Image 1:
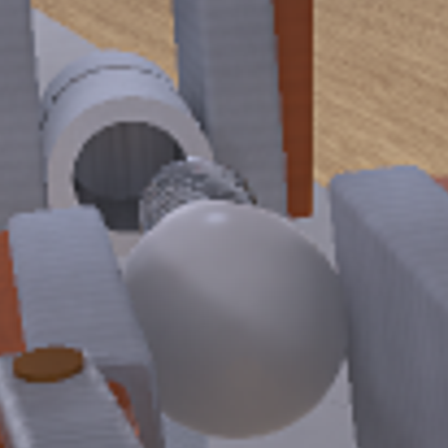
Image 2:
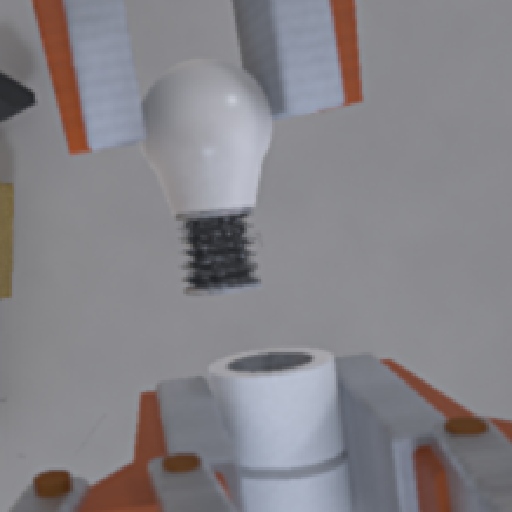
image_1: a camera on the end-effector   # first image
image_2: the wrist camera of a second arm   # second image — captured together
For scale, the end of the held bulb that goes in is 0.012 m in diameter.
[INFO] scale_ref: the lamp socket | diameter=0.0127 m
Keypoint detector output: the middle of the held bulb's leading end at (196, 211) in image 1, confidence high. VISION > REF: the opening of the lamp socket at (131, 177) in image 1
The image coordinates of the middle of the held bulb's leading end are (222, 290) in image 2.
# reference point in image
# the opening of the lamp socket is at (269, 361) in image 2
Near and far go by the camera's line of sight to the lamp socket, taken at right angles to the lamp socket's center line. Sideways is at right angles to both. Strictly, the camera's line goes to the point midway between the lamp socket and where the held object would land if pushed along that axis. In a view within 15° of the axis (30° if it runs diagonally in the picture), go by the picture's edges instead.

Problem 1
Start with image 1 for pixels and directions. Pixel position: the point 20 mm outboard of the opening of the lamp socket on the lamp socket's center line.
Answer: (154, 239)
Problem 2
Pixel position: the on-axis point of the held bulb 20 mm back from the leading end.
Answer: (221, 295)
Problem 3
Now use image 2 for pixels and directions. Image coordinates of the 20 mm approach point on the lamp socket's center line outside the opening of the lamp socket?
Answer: (250, 228)
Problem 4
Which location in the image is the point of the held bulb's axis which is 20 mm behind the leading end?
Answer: (207, 157)
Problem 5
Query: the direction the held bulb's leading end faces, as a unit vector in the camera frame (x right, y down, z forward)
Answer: [0.11, 0.99, -0.02]
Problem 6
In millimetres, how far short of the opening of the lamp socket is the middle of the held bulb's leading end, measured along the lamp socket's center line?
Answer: 11.4 mm
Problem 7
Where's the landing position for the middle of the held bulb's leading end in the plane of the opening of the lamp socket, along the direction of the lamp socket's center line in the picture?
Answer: (233, 366)
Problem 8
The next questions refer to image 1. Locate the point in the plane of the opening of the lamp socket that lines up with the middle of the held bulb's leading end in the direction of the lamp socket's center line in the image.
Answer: (180, 178)
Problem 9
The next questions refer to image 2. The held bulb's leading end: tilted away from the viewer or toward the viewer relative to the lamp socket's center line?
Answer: Toward
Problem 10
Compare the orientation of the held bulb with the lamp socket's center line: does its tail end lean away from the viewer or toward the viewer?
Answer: Away
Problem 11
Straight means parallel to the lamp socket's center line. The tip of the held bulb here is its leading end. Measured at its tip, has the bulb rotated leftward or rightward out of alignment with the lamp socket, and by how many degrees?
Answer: Leftward, 2°
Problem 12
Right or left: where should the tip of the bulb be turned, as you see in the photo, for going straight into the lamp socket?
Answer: right
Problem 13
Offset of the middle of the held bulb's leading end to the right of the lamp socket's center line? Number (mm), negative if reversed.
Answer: -5.3
